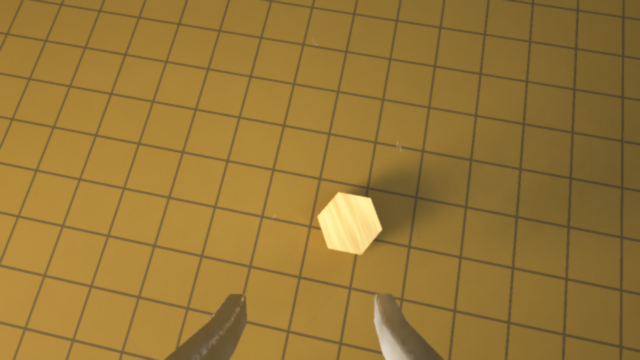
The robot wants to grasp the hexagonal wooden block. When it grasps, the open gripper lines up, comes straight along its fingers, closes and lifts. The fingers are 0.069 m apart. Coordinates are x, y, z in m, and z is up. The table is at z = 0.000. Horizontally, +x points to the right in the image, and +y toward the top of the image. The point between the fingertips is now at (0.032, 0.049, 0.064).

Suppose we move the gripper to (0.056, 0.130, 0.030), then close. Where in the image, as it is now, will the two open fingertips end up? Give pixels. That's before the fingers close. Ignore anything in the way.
(299, 176) and (397, 175)

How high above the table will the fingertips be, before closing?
0.030 m

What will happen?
The fingers miss it, and close on air.
